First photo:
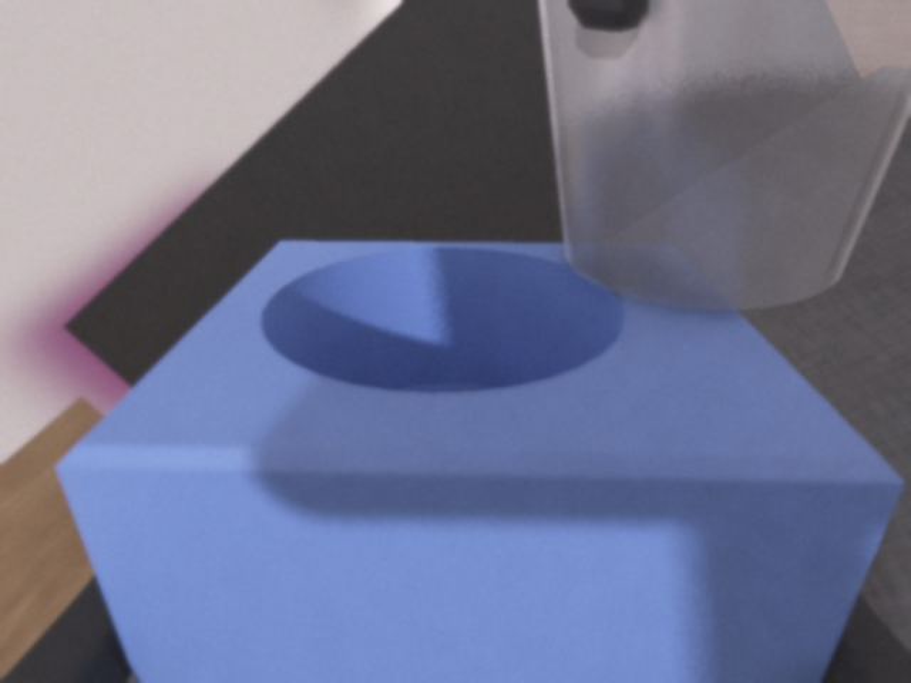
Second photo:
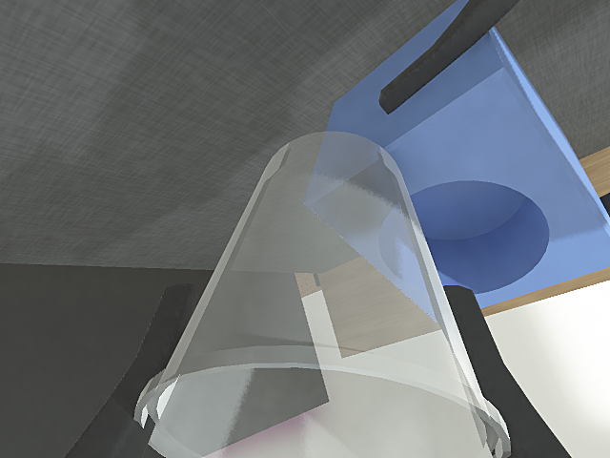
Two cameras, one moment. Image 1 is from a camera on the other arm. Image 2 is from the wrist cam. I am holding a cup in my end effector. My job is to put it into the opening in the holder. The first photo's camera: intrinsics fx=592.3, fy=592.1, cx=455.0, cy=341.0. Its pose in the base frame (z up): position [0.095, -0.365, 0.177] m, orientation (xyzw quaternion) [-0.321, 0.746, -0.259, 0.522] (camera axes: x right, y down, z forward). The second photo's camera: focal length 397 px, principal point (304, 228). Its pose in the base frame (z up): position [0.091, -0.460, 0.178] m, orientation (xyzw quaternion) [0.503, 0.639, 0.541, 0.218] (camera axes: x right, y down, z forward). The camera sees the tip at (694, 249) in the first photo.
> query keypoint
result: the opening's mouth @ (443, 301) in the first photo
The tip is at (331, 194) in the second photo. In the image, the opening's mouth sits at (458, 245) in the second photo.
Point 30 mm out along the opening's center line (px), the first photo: (440, 29)
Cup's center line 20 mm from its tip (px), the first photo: (714, 102)
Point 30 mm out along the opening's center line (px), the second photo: (469, 339)
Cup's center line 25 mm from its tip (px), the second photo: (327, 265)
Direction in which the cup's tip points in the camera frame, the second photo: [0.09, -0.68, 0.73]
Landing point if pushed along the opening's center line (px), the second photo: (332, 189)
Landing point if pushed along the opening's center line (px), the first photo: (692, 263)
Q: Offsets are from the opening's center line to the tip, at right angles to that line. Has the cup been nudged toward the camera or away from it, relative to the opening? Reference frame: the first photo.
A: Away from it
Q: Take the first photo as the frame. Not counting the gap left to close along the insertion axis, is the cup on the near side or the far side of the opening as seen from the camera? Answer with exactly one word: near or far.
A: far
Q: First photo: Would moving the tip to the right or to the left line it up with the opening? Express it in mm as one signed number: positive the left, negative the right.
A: 32.2
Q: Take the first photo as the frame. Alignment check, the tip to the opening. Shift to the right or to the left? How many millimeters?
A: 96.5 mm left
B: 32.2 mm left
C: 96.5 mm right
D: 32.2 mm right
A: B
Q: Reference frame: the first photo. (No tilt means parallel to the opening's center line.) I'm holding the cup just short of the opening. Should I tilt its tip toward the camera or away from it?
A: Toward the camera.
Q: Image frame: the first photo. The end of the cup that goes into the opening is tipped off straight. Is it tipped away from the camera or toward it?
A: away
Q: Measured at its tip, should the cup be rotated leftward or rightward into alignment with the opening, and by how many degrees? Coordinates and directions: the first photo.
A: Leftward, 3.3°
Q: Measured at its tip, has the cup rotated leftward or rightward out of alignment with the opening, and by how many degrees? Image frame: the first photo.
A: Rightward, 3.3°
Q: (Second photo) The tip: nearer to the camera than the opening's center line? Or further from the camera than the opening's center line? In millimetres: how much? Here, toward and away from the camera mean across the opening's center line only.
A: 18.5 mm nearer
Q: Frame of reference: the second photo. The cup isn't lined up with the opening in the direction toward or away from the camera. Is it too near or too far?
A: Too near
